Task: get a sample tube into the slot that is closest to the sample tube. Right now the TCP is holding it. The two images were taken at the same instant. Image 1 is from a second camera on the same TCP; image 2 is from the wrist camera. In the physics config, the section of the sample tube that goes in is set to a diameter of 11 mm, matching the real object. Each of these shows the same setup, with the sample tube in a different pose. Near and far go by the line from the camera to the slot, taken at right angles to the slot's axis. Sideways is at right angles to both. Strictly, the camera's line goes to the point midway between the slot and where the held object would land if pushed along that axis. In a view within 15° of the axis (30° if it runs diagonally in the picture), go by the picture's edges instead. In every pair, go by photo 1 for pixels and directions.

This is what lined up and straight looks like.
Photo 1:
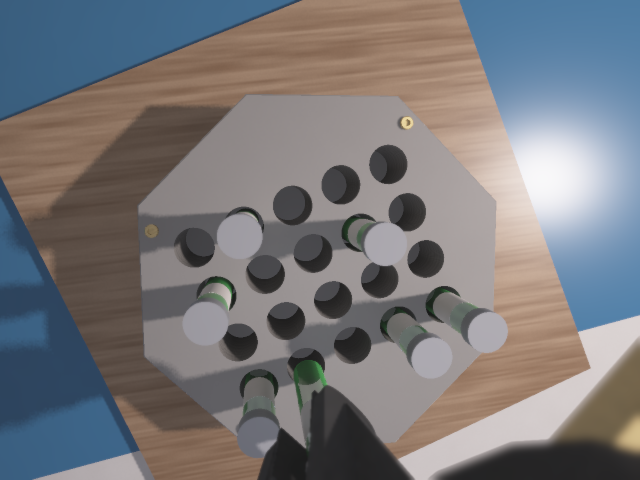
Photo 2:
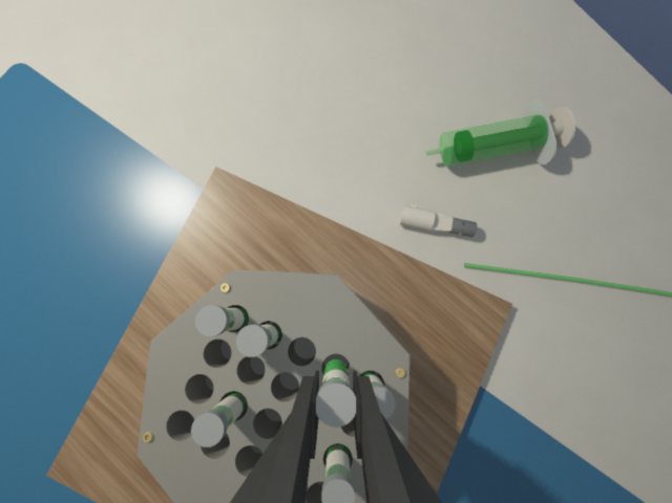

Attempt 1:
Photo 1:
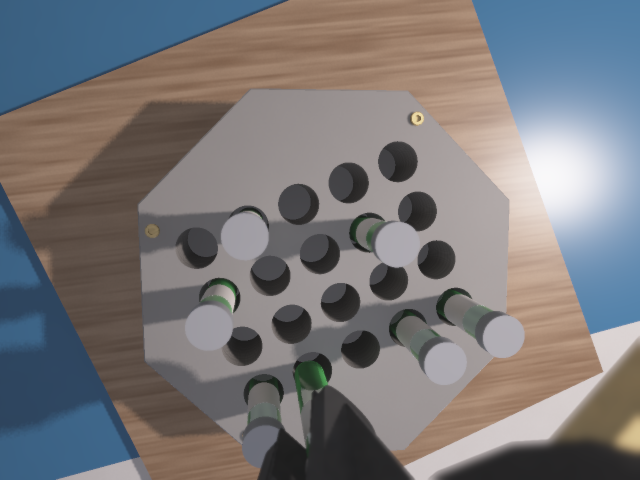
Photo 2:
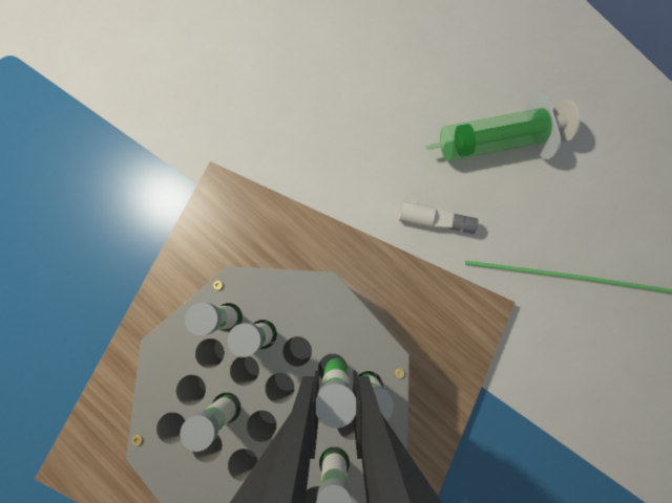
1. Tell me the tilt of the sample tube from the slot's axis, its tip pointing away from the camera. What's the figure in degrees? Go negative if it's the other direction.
0.5
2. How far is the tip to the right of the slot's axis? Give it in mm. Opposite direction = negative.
-1.6
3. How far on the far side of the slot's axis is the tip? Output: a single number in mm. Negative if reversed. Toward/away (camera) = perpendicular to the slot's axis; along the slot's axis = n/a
0.6
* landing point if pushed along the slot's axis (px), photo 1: [308, 374]
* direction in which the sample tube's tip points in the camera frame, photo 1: [-0.11, -0.09, 0.99]

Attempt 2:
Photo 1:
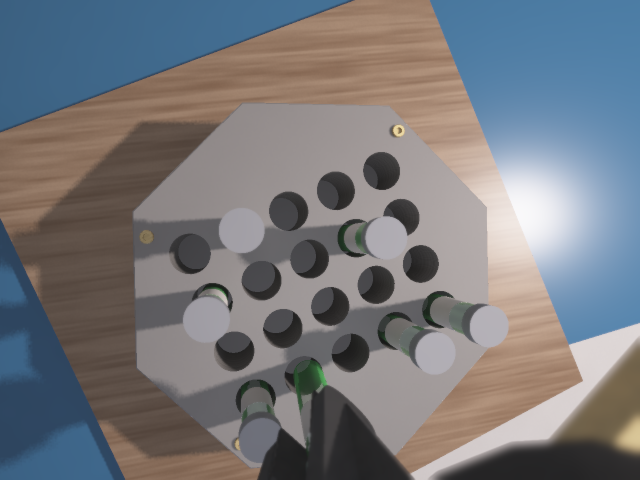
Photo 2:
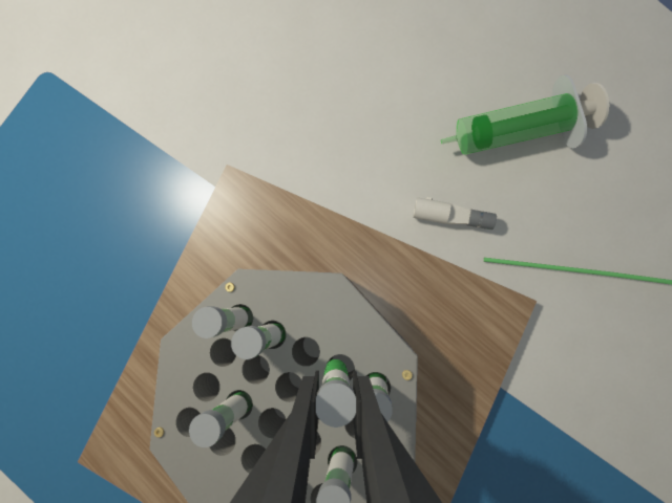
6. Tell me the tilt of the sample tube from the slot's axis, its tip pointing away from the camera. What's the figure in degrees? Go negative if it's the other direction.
-3.7
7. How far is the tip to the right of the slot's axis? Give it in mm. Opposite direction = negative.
1.7
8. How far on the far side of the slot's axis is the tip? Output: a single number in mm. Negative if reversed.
-0.9
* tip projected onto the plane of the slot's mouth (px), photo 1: [306, 371]
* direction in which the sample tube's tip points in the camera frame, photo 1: [-0.12, -0.10, 0.99]

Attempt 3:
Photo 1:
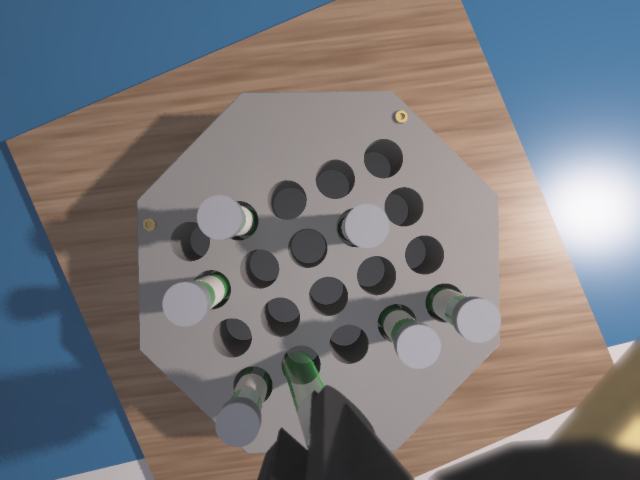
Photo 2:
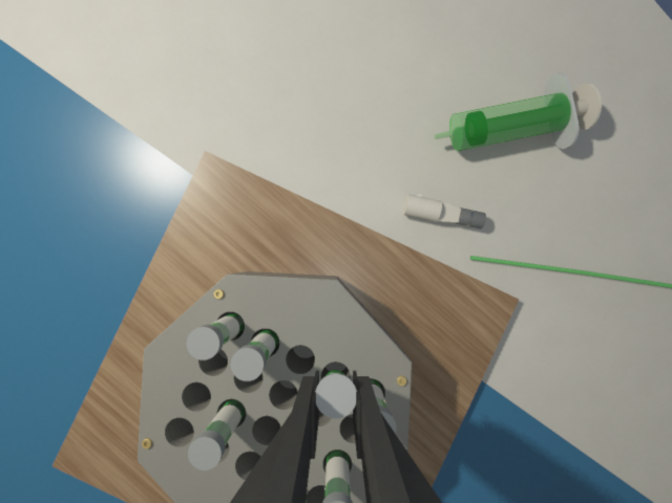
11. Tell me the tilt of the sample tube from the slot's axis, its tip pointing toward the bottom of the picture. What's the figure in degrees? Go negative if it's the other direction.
-9.4
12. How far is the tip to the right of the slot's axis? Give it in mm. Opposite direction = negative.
-1.1
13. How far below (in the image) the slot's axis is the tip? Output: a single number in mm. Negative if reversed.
-1.1
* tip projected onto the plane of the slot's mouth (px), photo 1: [298, 362]
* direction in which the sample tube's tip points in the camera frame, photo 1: [-0.19, -0.18, 0.97]

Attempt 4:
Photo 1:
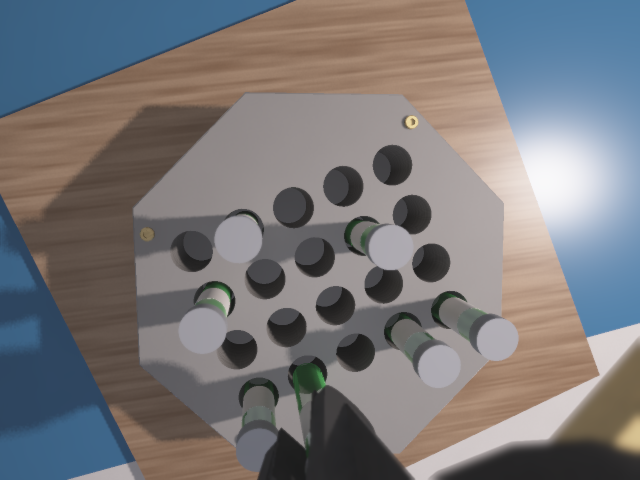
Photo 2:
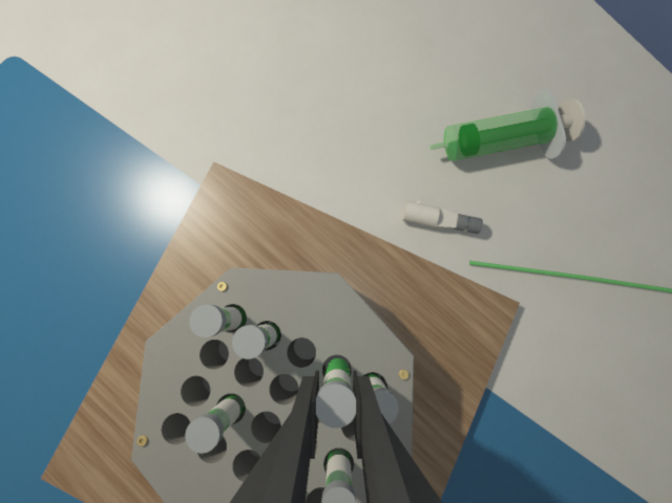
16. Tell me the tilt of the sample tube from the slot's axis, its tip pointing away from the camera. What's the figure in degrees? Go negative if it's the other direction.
0.6
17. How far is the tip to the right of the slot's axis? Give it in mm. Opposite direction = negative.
-0.3
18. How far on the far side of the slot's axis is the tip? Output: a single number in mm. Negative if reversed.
0.5
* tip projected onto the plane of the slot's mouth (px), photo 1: [307, 376]
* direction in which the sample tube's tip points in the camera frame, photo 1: [-0.12, -0.08, 0.99]
